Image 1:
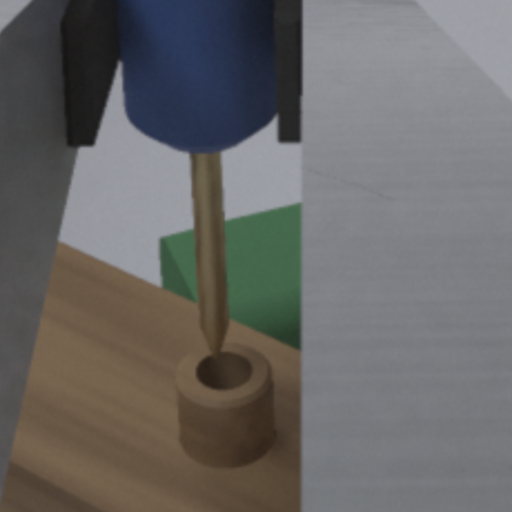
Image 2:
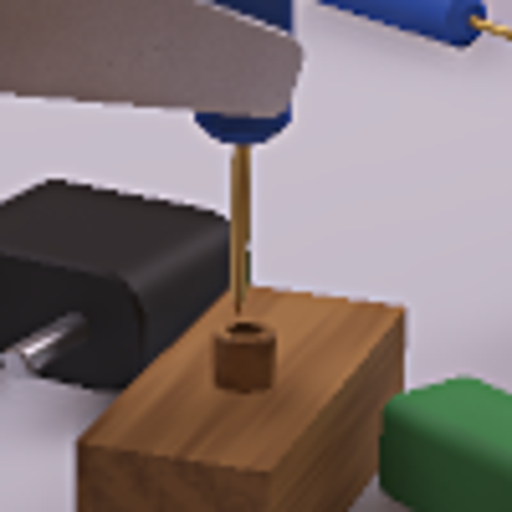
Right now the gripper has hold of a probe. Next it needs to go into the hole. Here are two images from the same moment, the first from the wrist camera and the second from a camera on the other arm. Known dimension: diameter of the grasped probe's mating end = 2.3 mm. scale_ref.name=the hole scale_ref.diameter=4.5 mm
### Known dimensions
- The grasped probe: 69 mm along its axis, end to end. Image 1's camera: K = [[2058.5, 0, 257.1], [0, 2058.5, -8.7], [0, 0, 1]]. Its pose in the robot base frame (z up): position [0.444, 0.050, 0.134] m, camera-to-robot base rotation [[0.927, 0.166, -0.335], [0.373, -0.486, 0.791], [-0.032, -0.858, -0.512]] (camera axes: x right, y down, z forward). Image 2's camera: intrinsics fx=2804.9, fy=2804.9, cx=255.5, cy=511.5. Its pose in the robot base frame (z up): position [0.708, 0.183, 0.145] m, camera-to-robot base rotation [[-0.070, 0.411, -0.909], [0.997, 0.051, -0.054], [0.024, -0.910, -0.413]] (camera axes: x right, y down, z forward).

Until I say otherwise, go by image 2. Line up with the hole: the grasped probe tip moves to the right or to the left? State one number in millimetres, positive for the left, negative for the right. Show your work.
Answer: Tip at (238, 313), hole at (244, 329)
Gap along the axis ≈ 1.9 mm
Pushed straight in, it lands at (237, 328)
Its miss has a component of 6.6 px to the left
Scale that way ≈ 8.31 px/mm
Offset = 6.6 / 8.31 = 0.8 mm
Final answer: -0.8
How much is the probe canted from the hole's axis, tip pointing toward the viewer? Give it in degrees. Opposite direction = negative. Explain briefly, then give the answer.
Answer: Tip at (238, 313)
30 mm back along its center line: (243, 70)
If it were straight, that would be at (243, 70)
The difference has a component of 0.2 px toward the viewer
At about 2.34 px/mm, that's 0.2 / 2.34 = 0.1 mm
Its back end leans asin(0.1 / 30) = 0° that way
Final answer: 0
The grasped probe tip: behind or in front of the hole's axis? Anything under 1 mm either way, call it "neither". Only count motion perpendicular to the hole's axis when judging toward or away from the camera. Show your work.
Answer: Image 2: tip at (238, 313), hole at (244, 329)
Image 1: tip at (216, 358), hole at (224, 371)
Let g be the gap along the axis, d the offset away from image 2's camera, and s the offset to the right in image 2
s ≈ -0.8 mm
In image 2 it looks 1.9 mm out along the axis: 0.94 g + 0.35 d = 1.9
In image 1 it looks -0.6 mm across the axis (right is positive): -0.93 d + 0.36 s = -0.6
Solving: g = 1.9 mm, d = 0.3 mm
Final answer: neither
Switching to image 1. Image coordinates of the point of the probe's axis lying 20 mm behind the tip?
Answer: (205, 148)
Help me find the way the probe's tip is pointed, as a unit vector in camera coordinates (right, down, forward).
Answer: [0.03, 0.86, 0.51]
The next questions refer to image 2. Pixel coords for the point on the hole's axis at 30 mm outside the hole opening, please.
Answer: (250, 87)
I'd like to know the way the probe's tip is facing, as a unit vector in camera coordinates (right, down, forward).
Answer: [-0.02, 0.91, 0.42]
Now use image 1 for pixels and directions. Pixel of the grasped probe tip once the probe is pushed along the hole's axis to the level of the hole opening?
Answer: (217, 376)
